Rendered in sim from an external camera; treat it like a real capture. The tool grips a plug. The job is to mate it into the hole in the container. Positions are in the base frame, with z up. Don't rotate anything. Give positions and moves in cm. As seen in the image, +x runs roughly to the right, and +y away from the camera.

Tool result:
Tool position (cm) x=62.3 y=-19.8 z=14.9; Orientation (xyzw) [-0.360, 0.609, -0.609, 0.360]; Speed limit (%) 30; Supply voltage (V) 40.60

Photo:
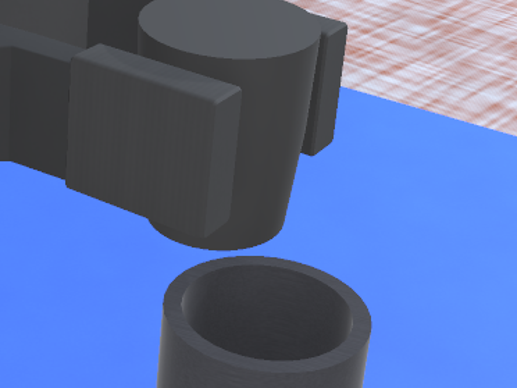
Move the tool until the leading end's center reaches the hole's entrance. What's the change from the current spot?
x=1.1 y=-1.5 z=-1.1
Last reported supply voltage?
40.60 V
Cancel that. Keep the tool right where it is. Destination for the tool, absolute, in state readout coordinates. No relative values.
x=62.3 y=-19.8 z=14.9
